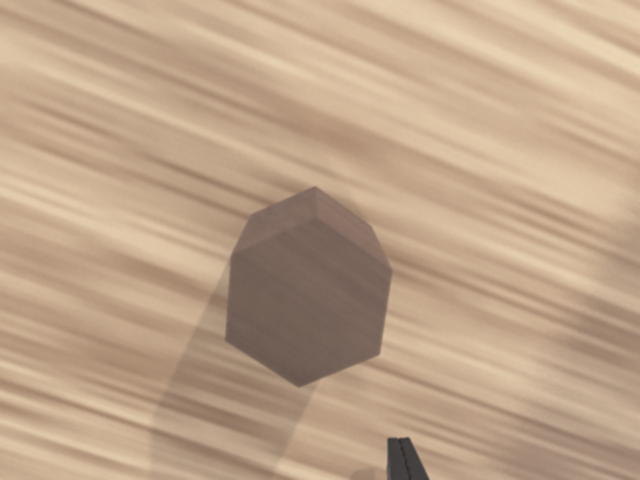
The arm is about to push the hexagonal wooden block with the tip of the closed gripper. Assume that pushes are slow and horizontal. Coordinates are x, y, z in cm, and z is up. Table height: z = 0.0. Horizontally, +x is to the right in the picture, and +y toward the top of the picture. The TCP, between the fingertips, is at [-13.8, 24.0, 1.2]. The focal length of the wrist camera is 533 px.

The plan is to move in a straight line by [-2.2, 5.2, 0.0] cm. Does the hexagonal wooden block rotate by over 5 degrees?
No

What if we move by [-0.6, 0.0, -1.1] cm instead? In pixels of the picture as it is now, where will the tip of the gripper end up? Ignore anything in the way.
[372, 430]

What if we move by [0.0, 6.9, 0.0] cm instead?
[407, 226]

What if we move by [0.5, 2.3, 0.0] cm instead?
[418, 382]
